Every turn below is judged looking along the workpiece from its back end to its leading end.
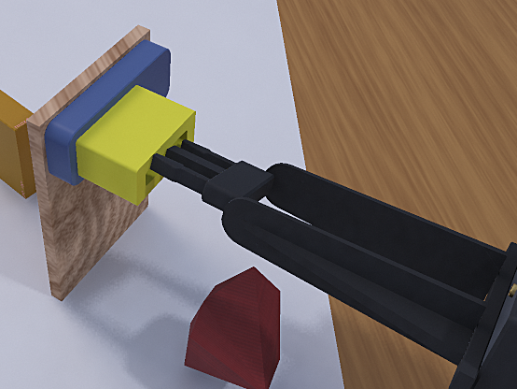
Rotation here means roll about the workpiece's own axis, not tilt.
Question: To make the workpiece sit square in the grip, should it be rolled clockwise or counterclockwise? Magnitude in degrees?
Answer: counterclockwise, 6.5°
